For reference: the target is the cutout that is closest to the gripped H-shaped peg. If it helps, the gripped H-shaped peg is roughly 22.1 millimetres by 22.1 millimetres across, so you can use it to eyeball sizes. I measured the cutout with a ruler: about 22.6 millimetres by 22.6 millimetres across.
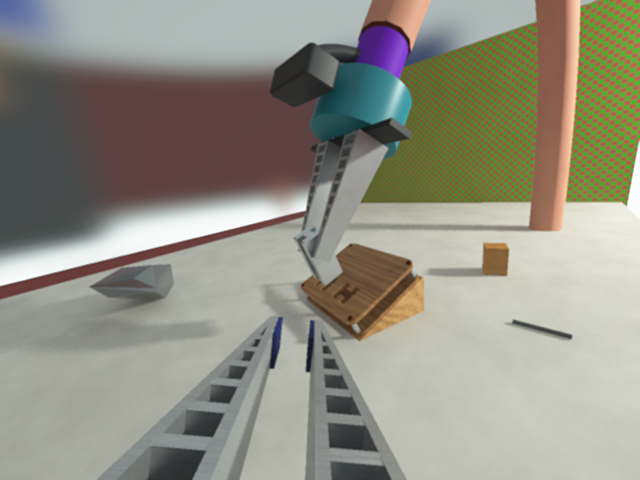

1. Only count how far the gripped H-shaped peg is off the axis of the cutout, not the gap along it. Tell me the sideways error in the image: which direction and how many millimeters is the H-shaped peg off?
Left, 5.7 mm
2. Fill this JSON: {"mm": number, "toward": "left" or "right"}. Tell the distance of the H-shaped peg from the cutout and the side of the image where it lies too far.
{"mm": 5.7, "toward": "left"}
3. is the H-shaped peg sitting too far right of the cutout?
no
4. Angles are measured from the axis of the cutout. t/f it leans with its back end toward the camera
true
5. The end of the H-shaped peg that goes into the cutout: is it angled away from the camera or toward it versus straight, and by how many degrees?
Away from the camera, 4°
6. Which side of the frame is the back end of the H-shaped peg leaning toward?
Right
